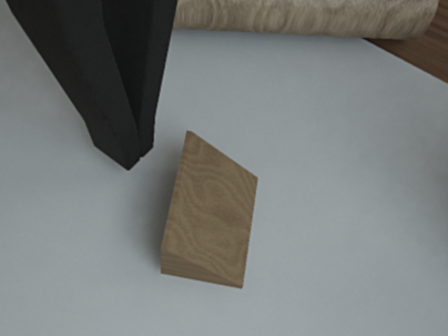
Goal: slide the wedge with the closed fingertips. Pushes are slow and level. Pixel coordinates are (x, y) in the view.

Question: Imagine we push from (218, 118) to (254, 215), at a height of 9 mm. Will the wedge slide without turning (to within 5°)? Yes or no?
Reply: No
